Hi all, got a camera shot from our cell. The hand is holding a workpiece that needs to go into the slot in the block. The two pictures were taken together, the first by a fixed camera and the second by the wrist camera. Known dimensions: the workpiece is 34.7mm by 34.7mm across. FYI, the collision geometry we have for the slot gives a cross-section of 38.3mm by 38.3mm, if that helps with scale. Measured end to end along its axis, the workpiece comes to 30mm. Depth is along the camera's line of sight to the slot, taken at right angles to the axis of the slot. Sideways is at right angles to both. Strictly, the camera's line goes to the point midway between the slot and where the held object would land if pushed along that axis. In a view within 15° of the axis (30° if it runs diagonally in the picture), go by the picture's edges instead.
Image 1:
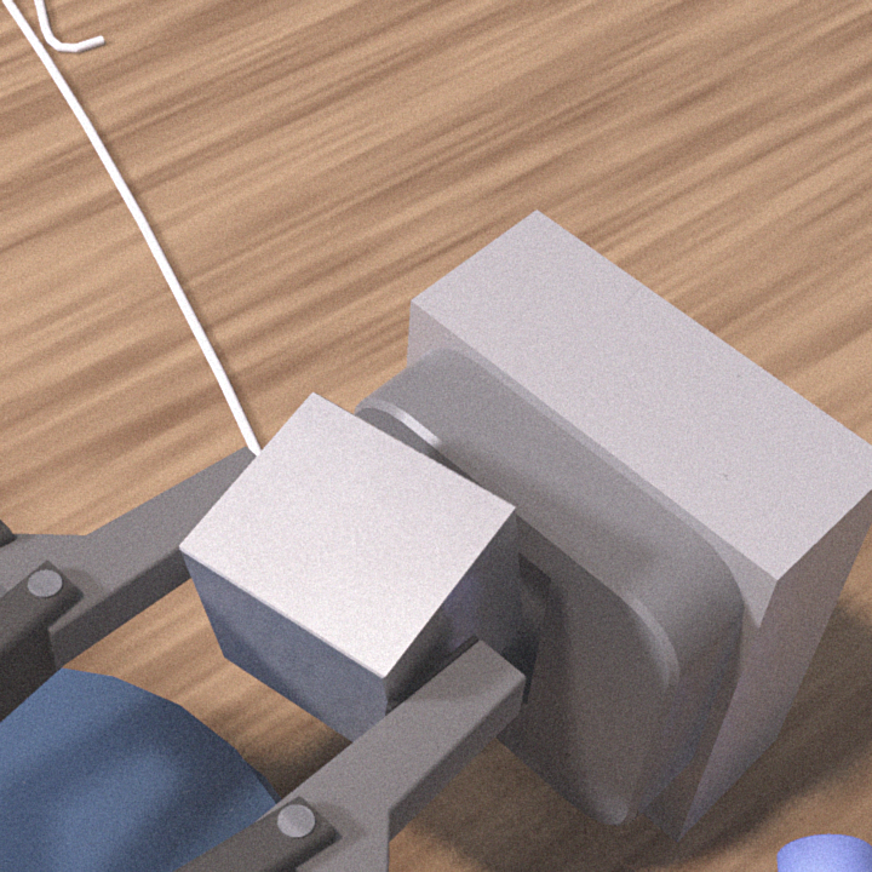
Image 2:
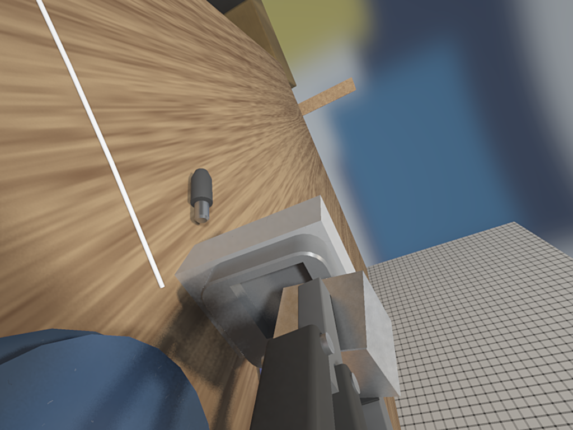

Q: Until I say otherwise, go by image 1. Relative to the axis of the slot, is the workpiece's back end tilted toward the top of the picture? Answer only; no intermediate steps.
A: No
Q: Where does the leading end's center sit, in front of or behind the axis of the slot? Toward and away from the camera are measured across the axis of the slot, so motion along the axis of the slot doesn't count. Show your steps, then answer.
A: Image 1: leading end at (422, 509), slot at (451, 571)
Image 2: leading end at (337, 303), slot at (283, 303)
Let g be the gap along the axis, d the offset away from image 1's camera, and s the offset downward in image 1
s ≈ -10.2 mm
In image 1 it looks -2.7 mm out along the axis: 0.9 g + 0.43 d + 0.01 s = -2.7
In image 2 it looks 23.3 mm across the axis (right is positive): -0.99 d + 0.14 s = 23.3
Solving: g = 9.0 mm, d = -25.0 mm
Answer: In front
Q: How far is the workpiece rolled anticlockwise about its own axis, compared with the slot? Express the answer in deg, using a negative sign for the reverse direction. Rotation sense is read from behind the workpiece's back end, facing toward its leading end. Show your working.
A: Across its leading end, its midline runs from (329, 454) to (520, 566)
Matched to the slot, that would run from (328, 452) to (520, 568)
So it's rolled about 2° anticlockwise
Answer: 2
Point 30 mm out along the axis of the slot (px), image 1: (315, 685)
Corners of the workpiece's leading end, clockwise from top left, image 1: (314, 390), (516, 506), (524, 620), (342, 512)
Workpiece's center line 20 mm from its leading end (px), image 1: (340, 611)
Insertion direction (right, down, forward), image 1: [0.70, -0.54, 0.47]
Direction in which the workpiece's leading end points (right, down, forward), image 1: [0.58, -0.71, 0.40]
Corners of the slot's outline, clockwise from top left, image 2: (229, 286), (303, 261), (335, 320), (266, 339)
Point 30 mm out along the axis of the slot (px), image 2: (275, 359)
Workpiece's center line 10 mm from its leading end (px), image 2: (337, 325)
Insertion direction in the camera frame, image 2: [0.09, -0.46, 0.88]
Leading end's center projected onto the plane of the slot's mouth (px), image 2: (336, 289)
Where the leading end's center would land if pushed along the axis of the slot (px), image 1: (465, 474)
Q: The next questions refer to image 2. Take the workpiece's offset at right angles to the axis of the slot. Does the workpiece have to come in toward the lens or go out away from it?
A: out
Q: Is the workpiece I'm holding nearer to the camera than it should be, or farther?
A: It's nearer than it should be.
